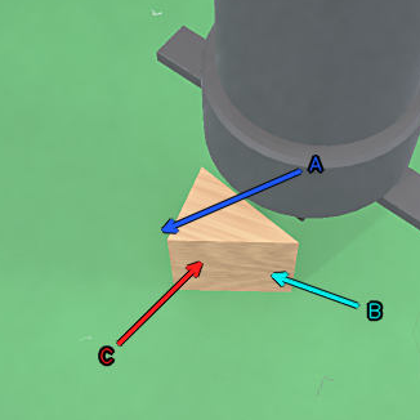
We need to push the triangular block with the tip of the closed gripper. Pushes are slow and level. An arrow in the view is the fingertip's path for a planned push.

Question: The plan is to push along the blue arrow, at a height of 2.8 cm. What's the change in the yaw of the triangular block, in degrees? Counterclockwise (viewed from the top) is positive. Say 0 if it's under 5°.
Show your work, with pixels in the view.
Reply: The push goes from (299, 171) to (164, 229).
In the view, it goes mostly left.
The center of mass is at (222, 243). Projected to the push's height, it's at (222, 236).
The push's line passes above the center of mass.
Pushing left, above the center of mass, turns it counterclockwise.
Answer: 40
